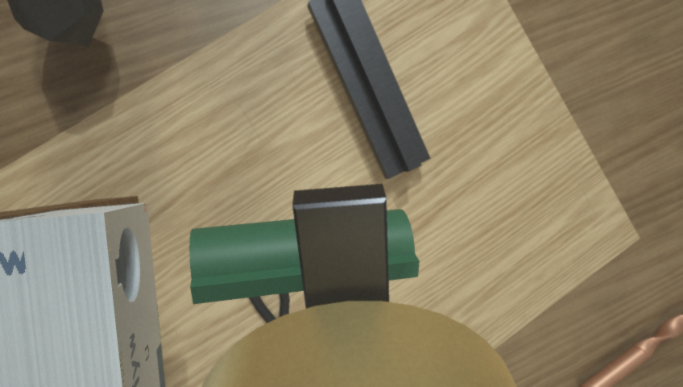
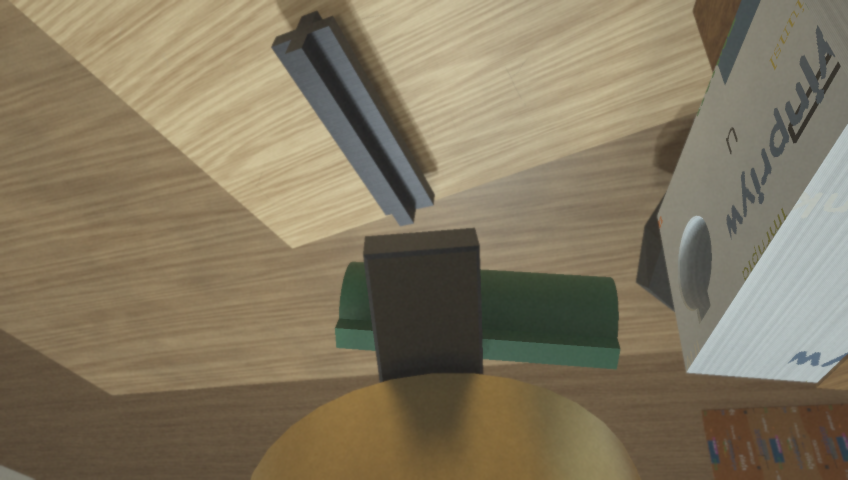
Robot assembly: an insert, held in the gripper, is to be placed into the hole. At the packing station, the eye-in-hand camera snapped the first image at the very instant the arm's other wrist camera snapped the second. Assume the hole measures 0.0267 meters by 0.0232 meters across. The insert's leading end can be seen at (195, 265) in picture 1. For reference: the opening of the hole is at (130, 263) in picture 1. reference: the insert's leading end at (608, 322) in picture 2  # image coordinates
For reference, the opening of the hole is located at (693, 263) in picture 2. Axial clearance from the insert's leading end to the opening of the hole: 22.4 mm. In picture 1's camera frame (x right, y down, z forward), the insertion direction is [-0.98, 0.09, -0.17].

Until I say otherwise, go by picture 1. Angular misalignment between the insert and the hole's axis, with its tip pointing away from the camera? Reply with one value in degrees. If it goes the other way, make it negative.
0
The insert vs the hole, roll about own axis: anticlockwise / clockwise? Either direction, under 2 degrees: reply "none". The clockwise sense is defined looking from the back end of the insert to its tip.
Anticlockwise
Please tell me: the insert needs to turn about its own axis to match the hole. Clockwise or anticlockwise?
Clockwise
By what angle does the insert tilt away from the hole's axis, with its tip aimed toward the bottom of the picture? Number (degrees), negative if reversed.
0
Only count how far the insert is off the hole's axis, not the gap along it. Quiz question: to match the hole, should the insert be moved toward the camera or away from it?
Away from it
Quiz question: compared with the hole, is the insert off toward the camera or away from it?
Toward it
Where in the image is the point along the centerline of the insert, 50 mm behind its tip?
(363, 247)
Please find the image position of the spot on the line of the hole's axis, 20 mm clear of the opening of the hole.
(194, 257)
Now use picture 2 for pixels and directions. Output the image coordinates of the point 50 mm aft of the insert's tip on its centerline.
(400, 307)
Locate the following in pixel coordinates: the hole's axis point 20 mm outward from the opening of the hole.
(612, 258)
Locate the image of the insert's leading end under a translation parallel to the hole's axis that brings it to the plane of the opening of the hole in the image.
(707, 328)
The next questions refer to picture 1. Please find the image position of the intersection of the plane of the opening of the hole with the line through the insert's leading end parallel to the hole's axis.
(112, 274)
